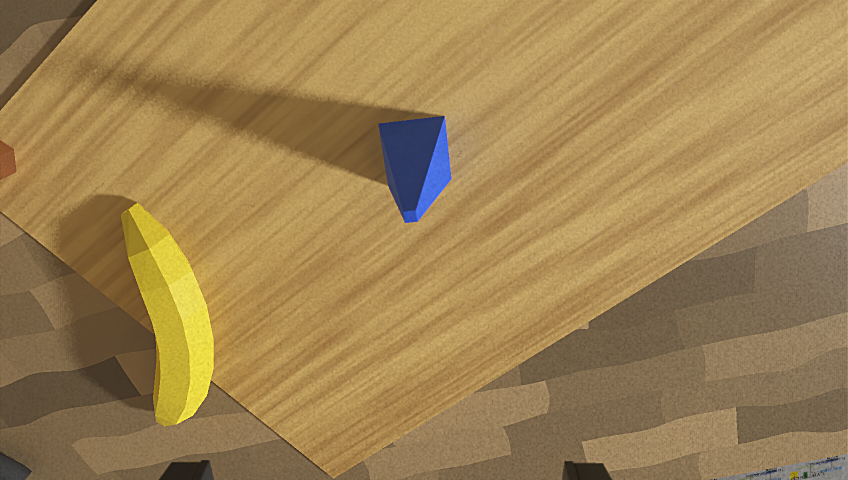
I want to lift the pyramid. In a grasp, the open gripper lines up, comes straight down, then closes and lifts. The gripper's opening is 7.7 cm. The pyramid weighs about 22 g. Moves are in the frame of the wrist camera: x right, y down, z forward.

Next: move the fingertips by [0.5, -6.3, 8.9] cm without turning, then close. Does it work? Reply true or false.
true

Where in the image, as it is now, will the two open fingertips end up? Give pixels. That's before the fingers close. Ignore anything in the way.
[313, 211] and [518, 211]

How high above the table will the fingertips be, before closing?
5.2 cm

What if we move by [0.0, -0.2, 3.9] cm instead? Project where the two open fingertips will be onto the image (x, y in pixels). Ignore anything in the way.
[263, 413] and [529, 413]

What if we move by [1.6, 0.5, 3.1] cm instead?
[311, 444] and [591, 444]
